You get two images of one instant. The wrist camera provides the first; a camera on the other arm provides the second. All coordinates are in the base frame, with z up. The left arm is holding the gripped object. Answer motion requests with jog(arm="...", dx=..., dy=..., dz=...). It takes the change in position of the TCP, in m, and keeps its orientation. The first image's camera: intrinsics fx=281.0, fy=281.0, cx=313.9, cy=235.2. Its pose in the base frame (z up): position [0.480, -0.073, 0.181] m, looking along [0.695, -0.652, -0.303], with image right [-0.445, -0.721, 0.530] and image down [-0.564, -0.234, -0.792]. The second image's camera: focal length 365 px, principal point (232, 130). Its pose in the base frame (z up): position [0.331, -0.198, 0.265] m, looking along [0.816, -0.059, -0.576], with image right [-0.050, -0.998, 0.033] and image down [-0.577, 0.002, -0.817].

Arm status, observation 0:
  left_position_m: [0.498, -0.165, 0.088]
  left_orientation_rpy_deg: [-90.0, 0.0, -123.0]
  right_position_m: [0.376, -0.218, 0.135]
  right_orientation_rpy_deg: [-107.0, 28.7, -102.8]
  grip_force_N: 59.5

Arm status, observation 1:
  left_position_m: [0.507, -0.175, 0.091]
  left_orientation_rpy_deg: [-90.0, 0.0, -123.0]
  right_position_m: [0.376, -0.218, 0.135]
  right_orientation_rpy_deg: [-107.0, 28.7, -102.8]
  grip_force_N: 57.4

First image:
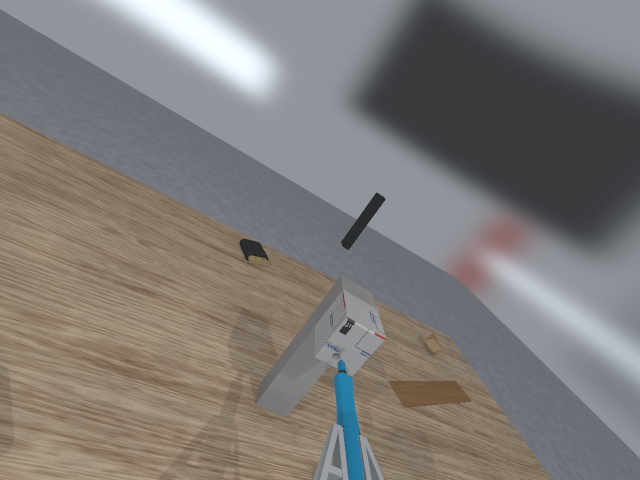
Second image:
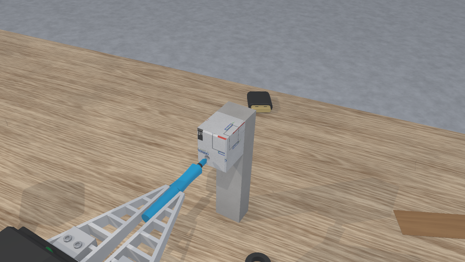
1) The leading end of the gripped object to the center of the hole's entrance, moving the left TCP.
jog(arm="left", dx=0.004, dy=-0.001, dz=-0.002)
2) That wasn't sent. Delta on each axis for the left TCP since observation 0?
[0.009, -0.010, 0.003]
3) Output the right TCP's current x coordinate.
0.376
